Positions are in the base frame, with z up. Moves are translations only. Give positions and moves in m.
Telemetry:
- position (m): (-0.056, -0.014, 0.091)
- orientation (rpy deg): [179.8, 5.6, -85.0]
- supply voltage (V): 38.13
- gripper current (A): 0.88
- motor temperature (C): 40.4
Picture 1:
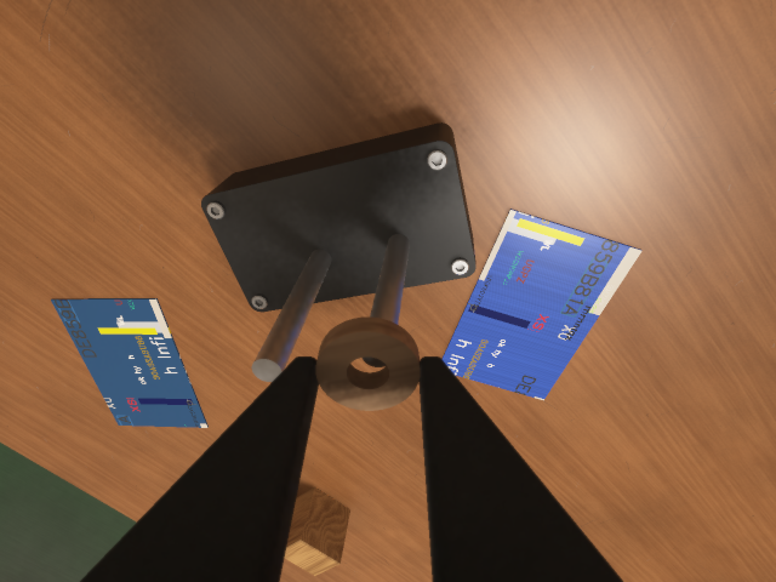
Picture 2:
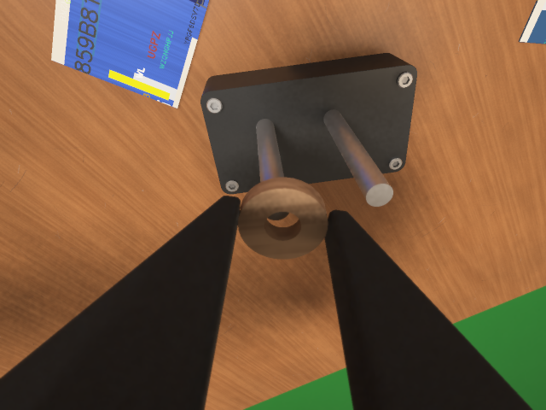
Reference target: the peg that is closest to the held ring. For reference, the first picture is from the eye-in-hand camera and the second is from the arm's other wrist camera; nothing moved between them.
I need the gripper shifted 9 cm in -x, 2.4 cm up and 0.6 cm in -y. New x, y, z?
(-0.146, -0.020, 0.115)
